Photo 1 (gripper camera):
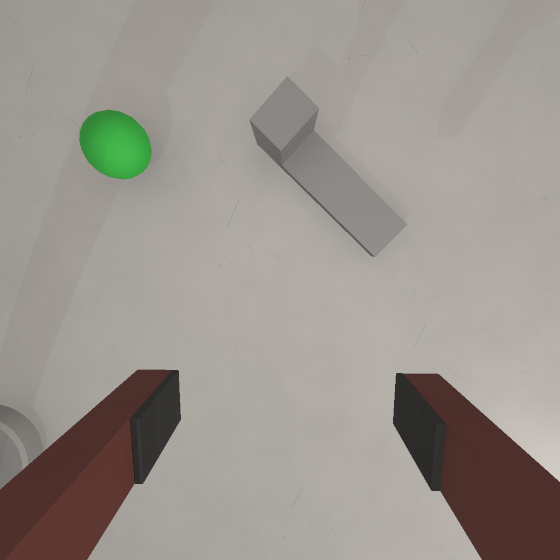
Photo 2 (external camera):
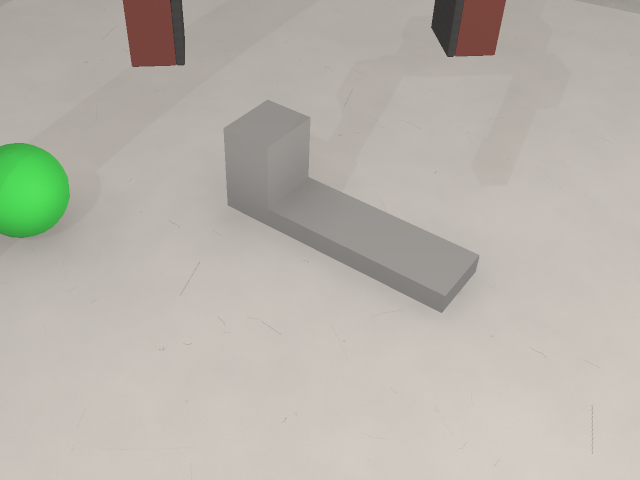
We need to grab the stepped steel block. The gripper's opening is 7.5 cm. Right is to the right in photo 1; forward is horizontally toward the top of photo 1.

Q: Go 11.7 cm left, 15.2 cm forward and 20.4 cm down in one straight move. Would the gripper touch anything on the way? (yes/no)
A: yes
